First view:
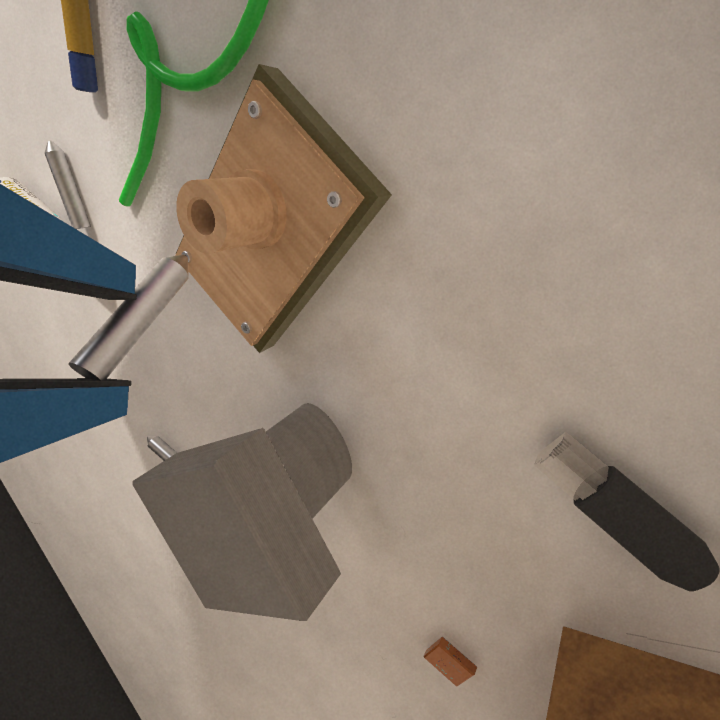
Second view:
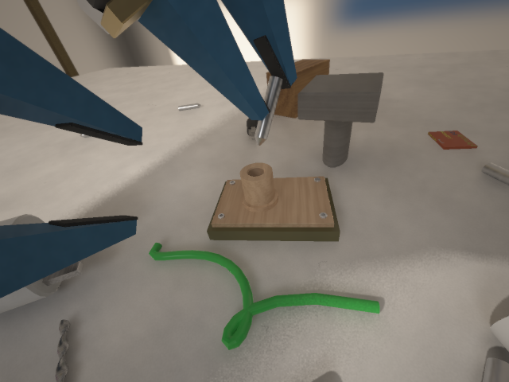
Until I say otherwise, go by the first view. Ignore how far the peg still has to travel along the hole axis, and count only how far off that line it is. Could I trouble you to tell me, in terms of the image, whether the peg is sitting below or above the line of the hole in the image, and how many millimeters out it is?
Below, 9.2 mm
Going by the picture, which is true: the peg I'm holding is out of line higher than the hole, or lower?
lower
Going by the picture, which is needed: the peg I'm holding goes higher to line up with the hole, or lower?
higher
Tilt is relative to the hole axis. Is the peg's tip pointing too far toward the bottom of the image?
No
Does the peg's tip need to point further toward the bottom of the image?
Yes
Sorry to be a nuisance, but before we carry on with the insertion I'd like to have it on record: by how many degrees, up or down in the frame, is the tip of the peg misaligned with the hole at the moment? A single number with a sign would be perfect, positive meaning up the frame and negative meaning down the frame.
+30°
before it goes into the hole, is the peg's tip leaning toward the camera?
yes
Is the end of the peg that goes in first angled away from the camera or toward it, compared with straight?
toward
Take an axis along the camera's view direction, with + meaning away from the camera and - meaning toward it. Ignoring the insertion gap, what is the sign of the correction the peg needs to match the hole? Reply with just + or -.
+
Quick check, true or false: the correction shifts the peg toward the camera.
False
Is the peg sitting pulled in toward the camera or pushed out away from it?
Pulled in toward the camera, 4.5 mm.
